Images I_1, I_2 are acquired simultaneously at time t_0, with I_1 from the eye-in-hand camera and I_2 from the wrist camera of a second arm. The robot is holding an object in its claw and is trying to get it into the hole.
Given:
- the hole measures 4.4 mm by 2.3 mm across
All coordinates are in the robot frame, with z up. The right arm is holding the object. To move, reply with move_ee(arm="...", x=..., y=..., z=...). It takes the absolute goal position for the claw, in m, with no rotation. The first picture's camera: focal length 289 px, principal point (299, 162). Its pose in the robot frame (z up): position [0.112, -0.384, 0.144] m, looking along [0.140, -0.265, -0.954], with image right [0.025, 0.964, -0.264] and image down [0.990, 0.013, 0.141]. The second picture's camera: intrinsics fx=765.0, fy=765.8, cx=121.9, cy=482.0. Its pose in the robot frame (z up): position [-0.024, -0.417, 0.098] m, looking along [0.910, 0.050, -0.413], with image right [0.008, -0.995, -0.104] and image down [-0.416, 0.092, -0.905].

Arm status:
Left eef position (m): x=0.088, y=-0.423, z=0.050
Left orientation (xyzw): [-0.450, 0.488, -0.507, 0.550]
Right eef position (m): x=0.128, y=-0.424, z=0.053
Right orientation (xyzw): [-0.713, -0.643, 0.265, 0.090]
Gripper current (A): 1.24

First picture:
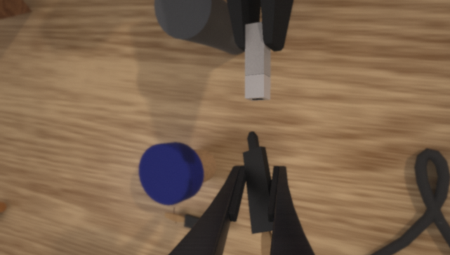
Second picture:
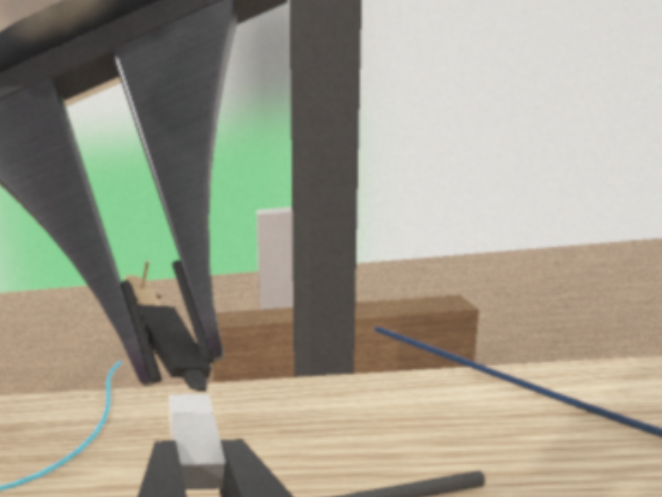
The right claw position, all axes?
x=0.128, y=-0.424, z=0.053
